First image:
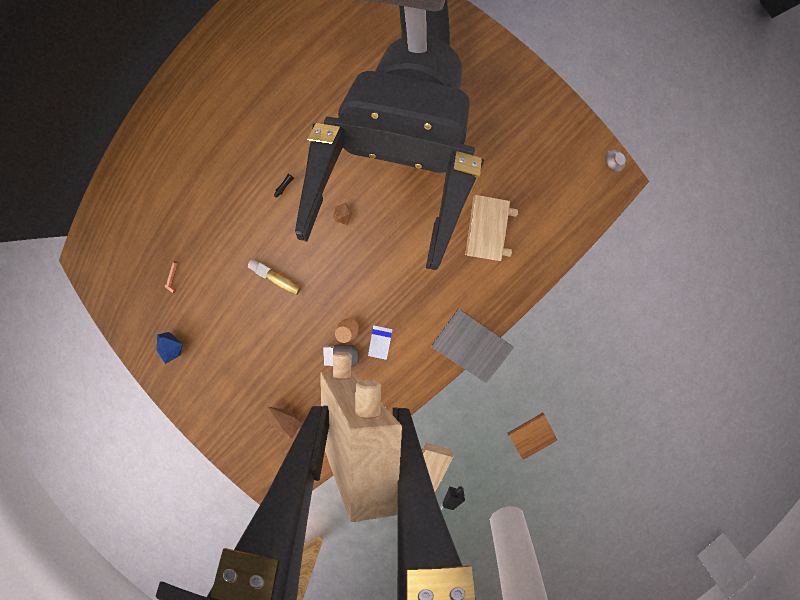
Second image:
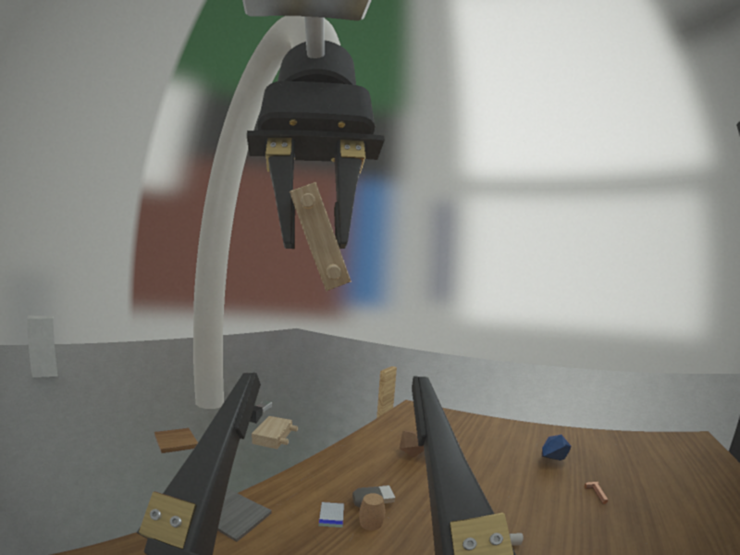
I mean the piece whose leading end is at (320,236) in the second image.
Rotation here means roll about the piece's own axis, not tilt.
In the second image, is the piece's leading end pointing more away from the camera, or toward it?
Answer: Toward
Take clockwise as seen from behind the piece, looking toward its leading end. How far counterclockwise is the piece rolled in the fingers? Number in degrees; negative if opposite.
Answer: -21
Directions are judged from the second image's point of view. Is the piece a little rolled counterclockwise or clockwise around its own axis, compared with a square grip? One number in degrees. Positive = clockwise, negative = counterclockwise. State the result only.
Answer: -21
